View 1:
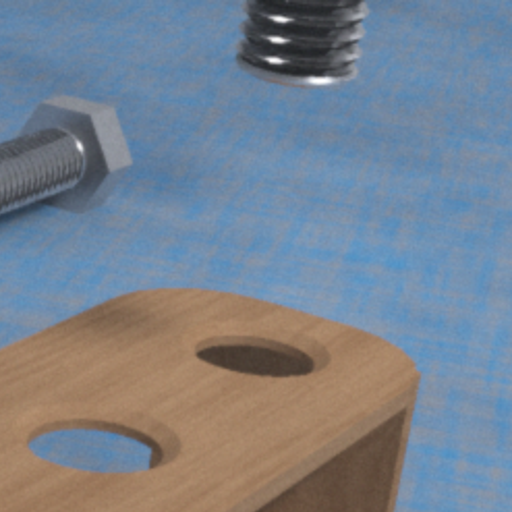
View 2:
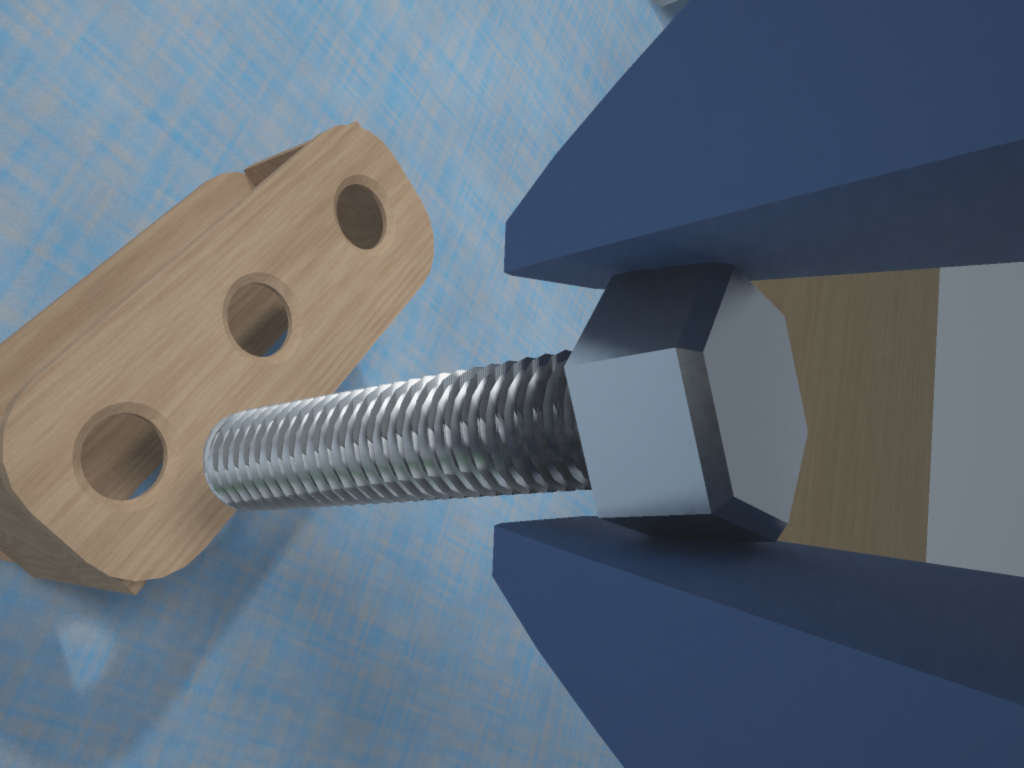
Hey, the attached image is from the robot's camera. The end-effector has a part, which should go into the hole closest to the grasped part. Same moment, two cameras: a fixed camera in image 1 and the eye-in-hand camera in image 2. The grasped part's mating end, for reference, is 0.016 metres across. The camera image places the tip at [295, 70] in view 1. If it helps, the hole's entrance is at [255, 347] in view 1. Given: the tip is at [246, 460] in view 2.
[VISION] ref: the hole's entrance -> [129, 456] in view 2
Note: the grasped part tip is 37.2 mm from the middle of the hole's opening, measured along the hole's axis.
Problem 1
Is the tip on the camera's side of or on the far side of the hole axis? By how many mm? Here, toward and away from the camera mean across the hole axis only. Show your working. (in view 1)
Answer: View 1: tip at [295, 70], hole at [255, 347]
View 2: tip at [246, 460], hole at [129, 456]
Let g be the gap along the axis, d the offset away from view 1's camera, and s the offset to the right in view 1
s ≈ -0.5 mm
In view 1 it looks 35.3 mm out along the axis: 0.94 g + 0.35 d = 35.3
In view 2 it looks 1.4 mm across the axis (down is positive): 0.93 d - 0.37 s = 1.4
Solving: g = 37.1 mm, d = 1.3 mm
Final answer: 1.3 mm to the far side
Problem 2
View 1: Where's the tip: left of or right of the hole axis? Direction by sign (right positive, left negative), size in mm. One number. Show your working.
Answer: Tip at [295, 70], hole at [255, 347]
Gap along the axis ≈ 37.2 mm
Pushed straight in, it lands at [252, 344]
Its miss has a component of 3.7 px left
Scale that way ≈ 7.49 px/mm
Offset = 3.7 / 7.49 = 0.5 mm
Final answer: -0.5
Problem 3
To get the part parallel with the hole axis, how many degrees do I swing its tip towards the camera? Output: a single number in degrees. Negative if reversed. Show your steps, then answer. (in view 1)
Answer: If it were straight, the part would be seen about 78° from end-on
It's seen about 74° from end-on
Its tail end leans 78 - 74 = 4° towards the camera, so its tip points away from the camera
Final answer: +4
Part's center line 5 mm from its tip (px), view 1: [301, 31]
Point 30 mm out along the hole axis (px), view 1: [289, 129]
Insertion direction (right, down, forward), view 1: [-0.09, 0.90, 0.43]
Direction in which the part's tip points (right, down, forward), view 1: [-0.09, 0.87, 0.48]
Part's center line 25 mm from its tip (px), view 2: [353, 447]
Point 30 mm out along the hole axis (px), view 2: [220, 453]
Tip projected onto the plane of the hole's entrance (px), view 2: [129, 464]
